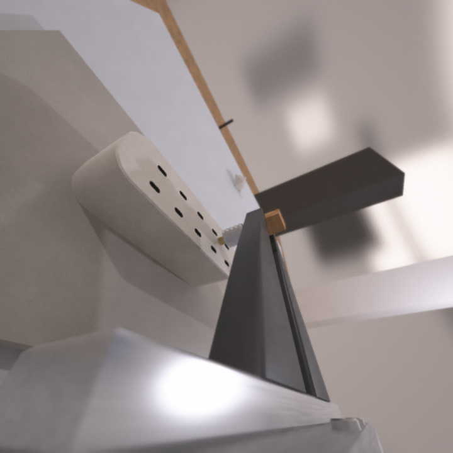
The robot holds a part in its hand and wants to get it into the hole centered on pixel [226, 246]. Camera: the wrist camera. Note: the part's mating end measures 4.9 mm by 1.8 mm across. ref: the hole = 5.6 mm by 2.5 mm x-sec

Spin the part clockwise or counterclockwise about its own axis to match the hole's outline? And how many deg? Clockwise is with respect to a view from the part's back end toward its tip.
Unclear from this view: somewhere between 3 deg clockwise and 53 deg counterclockwise. I'd look again from closer, or from another side.
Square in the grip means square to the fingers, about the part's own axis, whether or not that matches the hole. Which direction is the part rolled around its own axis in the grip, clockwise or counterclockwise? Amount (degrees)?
Can't tell exactly from this view: probably between 78 deg clockwise and 23 deg clockwise. A closer look or another angle would help.
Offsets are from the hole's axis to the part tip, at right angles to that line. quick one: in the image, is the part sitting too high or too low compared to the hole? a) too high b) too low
a
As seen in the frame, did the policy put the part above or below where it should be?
Above
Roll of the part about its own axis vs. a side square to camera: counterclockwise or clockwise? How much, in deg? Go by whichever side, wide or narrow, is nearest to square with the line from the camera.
Hard to tell from this view: somewhere between 5 deg counterclockwise and 61 deg counterclockwise. I'd look again from closer, or from another side.
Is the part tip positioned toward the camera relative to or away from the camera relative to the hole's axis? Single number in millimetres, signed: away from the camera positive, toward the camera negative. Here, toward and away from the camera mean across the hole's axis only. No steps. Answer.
-10
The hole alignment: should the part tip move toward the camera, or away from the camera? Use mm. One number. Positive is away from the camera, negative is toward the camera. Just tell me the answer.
+10
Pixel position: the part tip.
[219, 241]
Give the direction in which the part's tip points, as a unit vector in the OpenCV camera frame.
[-0.87, 0.34, 0.37]
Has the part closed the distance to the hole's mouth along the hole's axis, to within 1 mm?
Yes
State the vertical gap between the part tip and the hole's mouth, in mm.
1 mm
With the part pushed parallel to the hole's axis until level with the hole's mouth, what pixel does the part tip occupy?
[218, 242]
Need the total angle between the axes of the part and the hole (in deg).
2 deg
